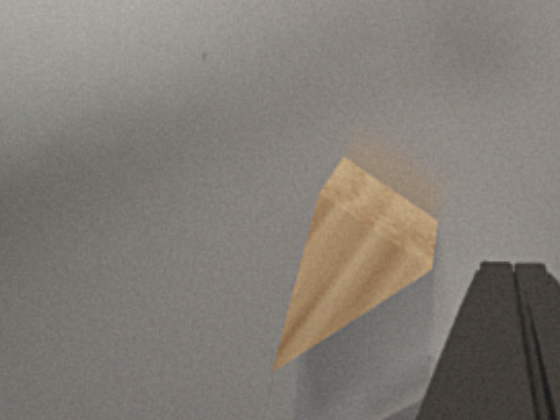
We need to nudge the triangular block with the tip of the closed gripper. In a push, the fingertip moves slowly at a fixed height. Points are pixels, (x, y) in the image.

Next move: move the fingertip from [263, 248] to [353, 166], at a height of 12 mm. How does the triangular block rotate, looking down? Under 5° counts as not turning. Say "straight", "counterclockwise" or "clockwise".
clockwise
